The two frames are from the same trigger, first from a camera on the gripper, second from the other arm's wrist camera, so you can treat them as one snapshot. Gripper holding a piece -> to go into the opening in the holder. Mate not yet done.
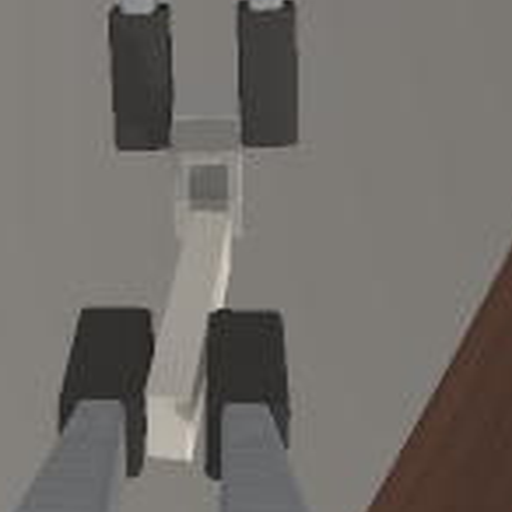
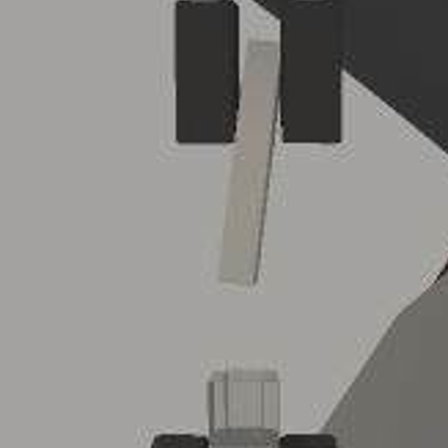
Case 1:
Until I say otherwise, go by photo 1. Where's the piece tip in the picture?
(210, 240)
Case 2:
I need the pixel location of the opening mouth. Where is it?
(206, 195)
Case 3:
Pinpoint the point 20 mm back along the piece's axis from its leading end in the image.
(193, 316)
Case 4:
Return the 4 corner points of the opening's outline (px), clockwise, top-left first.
(185, 166), (224, 165), (226, 224), (189, 225)
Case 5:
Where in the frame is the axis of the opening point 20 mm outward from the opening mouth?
(205, 262)
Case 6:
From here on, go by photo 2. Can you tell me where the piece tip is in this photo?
(237, 283)
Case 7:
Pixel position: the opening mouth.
(244, 375)
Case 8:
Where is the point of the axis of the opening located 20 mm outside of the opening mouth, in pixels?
(243, 270)
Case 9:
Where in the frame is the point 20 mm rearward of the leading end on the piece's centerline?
(250, 176)
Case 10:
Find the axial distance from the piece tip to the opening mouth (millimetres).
18
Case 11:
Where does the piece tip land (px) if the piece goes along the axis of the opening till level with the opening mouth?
(238, 377)
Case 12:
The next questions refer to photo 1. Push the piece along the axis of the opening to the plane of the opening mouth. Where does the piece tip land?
(211, 183)
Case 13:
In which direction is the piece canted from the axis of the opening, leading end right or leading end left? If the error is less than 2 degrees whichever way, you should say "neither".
right
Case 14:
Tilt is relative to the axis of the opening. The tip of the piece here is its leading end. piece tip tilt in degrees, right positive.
7
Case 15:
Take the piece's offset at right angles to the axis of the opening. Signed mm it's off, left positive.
-1 mm
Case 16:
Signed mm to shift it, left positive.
1 mm
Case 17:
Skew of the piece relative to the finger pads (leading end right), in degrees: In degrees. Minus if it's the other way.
7
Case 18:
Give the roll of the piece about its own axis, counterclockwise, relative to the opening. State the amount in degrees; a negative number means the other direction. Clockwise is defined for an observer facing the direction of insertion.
-3
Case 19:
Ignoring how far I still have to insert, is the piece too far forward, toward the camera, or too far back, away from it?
It's too far forward.
